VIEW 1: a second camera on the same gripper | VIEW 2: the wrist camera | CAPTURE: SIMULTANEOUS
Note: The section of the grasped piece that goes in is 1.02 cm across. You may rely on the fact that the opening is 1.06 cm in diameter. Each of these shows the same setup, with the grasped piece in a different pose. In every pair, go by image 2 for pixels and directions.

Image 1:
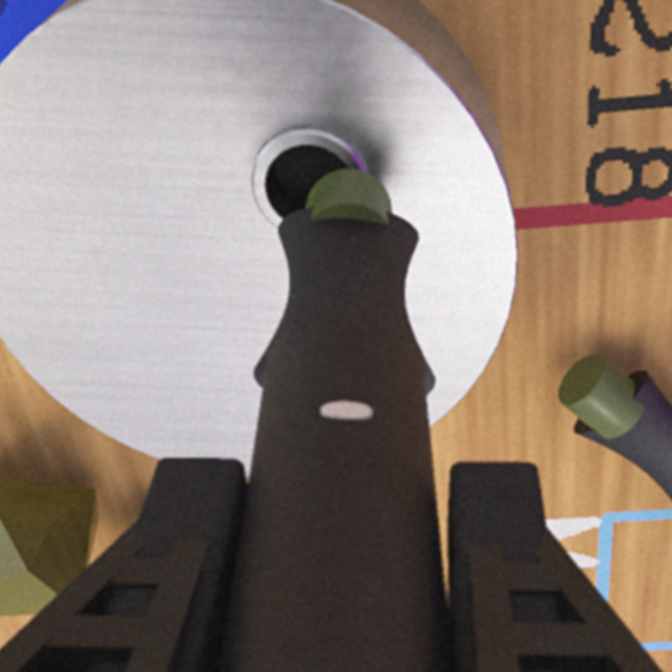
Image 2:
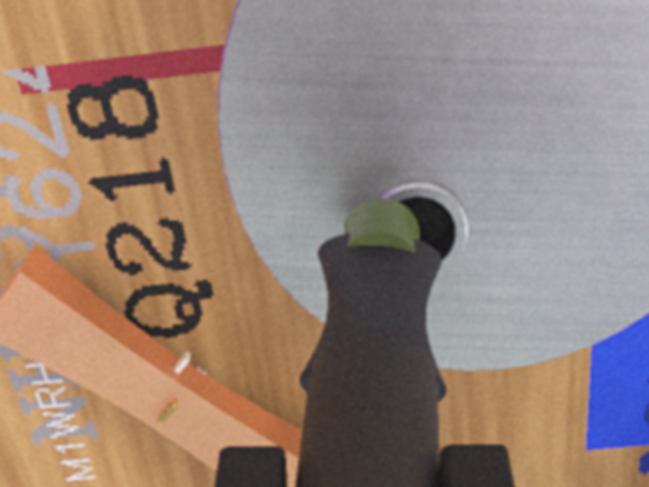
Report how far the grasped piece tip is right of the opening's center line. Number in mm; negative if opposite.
-4.7

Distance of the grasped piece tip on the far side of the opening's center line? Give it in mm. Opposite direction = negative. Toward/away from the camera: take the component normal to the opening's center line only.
-2.0

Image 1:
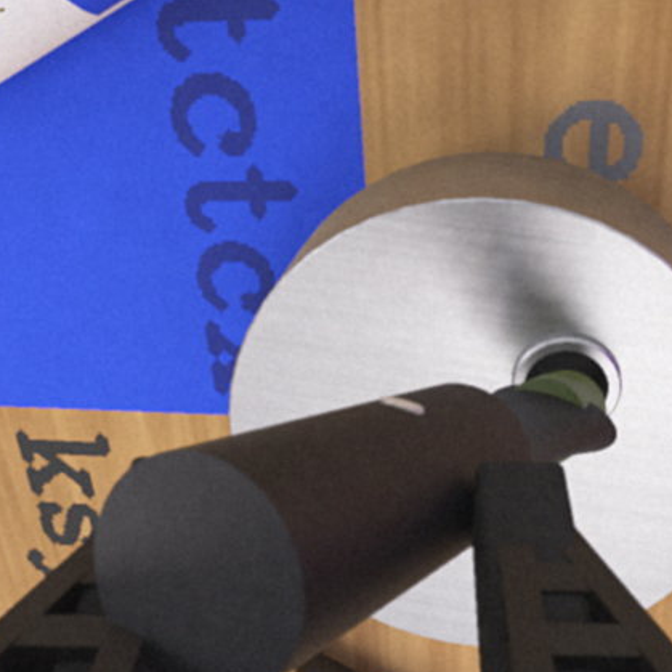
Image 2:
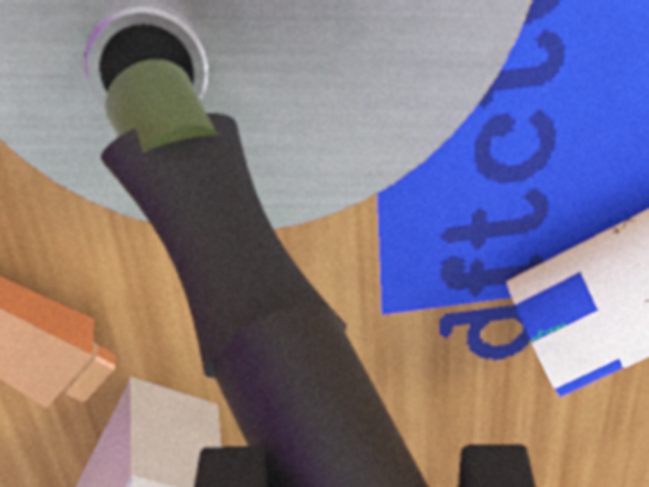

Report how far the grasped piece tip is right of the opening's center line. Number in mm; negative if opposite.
-0.1

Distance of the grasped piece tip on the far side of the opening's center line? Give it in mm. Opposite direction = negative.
0.0

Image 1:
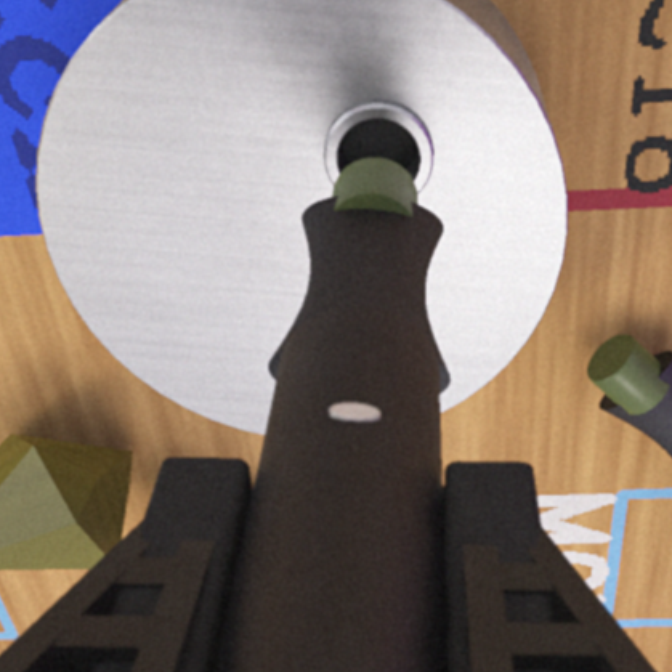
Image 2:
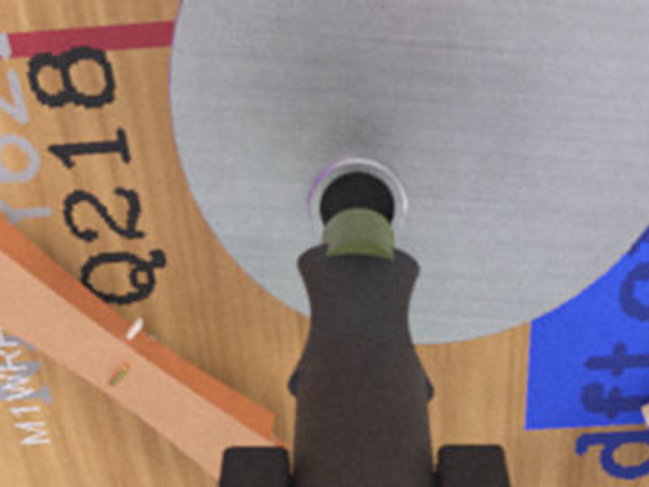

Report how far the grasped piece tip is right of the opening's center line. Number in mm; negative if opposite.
0.0

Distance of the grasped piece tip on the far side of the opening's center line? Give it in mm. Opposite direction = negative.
0.0

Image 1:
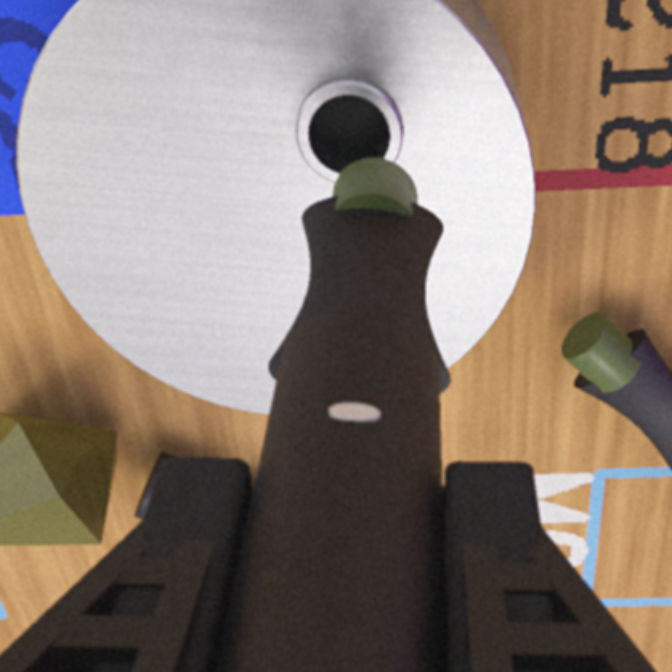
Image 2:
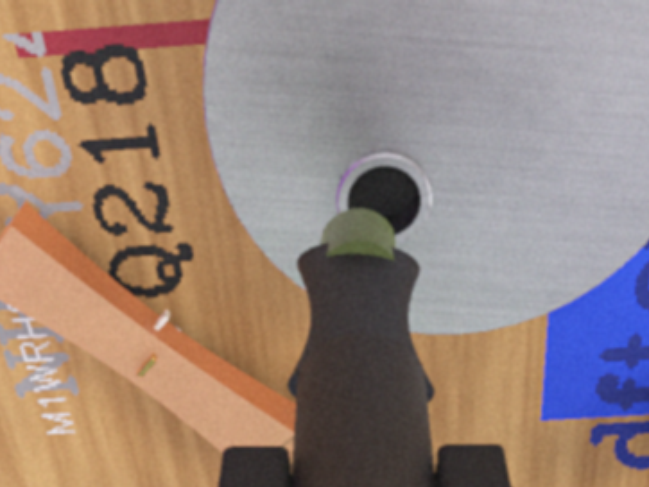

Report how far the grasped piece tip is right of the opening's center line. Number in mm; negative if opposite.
-3.9

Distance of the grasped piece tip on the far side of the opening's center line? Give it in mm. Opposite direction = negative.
-1.4
